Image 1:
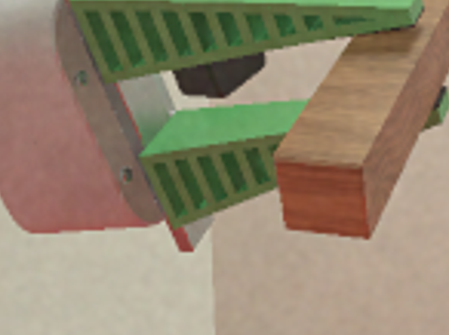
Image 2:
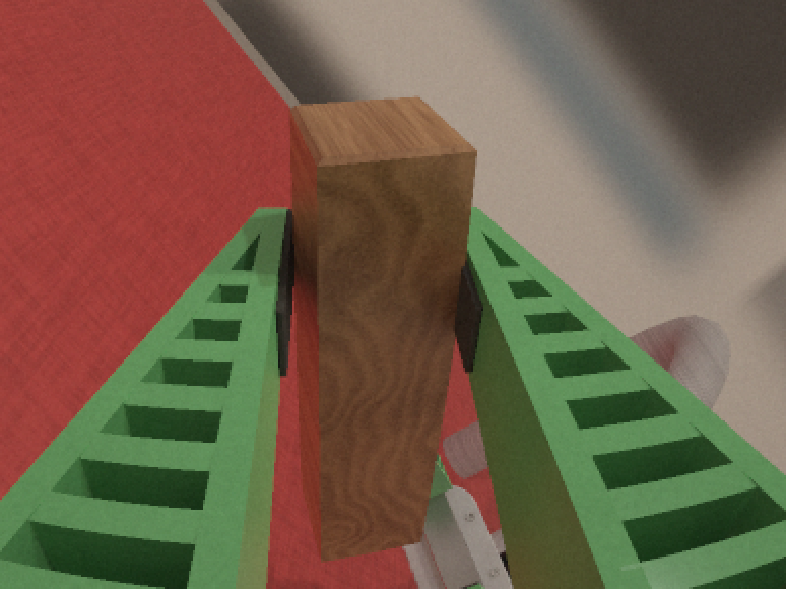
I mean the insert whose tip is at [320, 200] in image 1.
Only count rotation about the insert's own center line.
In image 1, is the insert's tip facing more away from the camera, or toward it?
toward
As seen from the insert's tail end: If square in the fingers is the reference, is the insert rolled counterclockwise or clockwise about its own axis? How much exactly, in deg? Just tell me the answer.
12° counterclockwise
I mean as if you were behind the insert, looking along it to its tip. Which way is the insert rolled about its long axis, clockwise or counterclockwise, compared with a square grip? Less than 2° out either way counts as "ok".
counterclockwise
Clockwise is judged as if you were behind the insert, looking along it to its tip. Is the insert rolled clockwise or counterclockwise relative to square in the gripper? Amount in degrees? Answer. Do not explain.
12° counterclockwise
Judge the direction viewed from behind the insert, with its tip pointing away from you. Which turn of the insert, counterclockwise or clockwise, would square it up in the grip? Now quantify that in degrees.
12° clockwise
